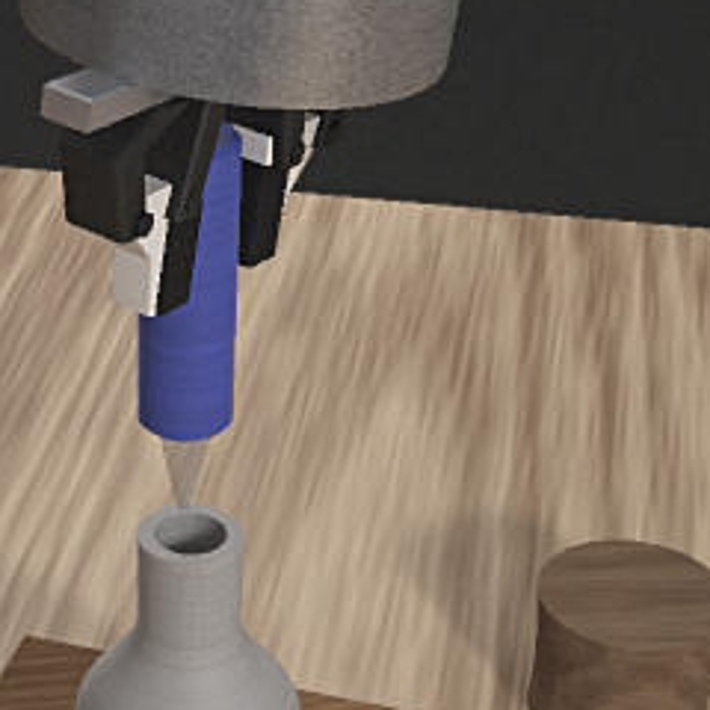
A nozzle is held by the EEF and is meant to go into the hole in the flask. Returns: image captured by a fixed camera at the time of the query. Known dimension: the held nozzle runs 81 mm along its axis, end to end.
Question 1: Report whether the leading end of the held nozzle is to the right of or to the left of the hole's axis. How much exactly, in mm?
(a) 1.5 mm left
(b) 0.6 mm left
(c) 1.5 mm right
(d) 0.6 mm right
a
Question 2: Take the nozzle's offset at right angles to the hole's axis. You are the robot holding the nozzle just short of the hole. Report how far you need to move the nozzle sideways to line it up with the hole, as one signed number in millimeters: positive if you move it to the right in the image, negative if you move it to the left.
+1.5 mm
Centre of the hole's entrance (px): [190, 533]
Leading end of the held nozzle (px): [183, 507]
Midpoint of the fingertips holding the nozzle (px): [194, 275]
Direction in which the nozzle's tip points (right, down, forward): [0.02, 0.83, 0.55]
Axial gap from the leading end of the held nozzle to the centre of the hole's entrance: 6.2 mm
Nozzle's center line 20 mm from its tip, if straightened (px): [184, 422]
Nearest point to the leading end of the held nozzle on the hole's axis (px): [191, 508]
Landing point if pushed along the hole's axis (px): [183, 533]
